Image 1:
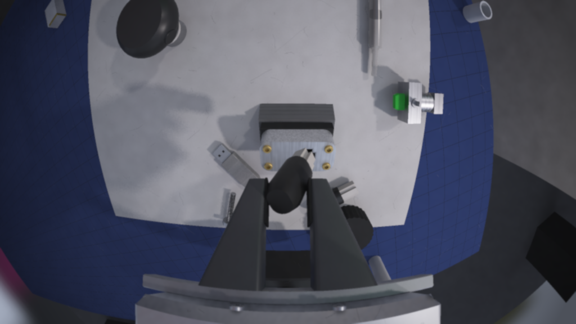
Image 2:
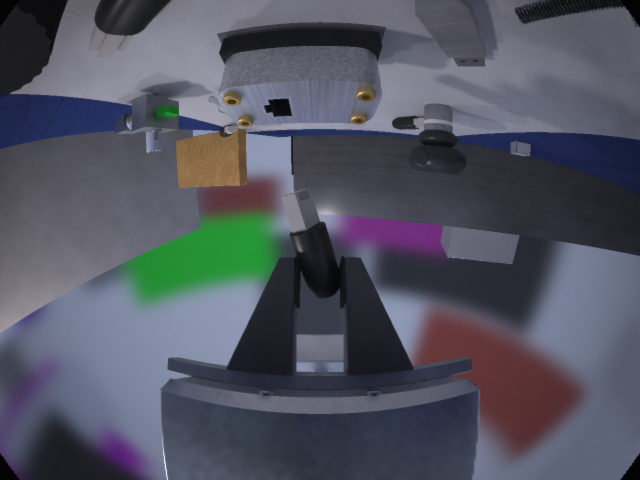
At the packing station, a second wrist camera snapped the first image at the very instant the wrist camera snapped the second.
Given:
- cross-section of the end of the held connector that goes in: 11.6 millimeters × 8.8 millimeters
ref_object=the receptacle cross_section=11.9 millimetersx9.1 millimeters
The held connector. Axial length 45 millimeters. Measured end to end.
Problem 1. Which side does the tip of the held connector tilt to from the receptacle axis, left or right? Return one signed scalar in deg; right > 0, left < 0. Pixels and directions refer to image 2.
-19
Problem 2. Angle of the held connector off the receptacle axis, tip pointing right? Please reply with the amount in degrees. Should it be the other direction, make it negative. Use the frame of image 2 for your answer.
-19
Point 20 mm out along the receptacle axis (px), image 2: (277, 159)
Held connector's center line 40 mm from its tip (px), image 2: (324, 282)
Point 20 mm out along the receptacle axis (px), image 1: (309, 175)
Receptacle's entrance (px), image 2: (280, 108)
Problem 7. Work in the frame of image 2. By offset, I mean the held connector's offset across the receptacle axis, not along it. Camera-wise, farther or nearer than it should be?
Farther
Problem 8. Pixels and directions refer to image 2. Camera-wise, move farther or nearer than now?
Nearer
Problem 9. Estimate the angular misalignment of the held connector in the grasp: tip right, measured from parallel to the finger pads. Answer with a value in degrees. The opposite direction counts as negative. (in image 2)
-17
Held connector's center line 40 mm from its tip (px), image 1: (283, 196)
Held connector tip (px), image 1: (304, 158)
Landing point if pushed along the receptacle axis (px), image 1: (302, 132)
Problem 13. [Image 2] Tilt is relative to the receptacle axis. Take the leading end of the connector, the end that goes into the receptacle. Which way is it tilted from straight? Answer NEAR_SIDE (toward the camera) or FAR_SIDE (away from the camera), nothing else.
NEAR_SIDE
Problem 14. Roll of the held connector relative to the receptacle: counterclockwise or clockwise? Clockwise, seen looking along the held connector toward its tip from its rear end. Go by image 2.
Counterclockwise
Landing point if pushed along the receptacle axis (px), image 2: (297, 131)
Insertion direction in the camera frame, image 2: [0.00, -1.00, 0.02]
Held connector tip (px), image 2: (295, 191)
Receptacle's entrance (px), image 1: (307, 155)
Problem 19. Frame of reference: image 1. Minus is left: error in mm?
-1.6 mm
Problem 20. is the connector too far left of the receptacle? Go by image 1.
yes
